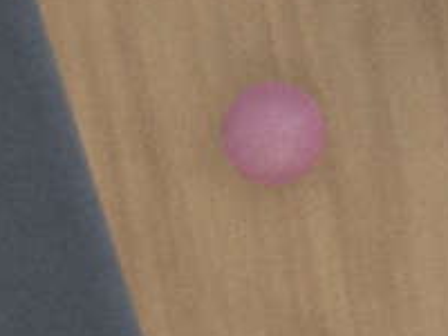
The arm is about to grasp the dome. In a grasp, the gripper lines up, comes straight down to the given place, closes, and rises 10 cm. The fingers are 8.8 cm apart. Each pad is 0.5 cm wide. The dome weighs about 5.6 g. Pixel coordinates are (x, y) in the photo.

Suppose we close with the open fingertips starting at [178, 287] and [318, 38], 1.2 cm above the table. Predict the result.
It slips out of the fingers as they lift.
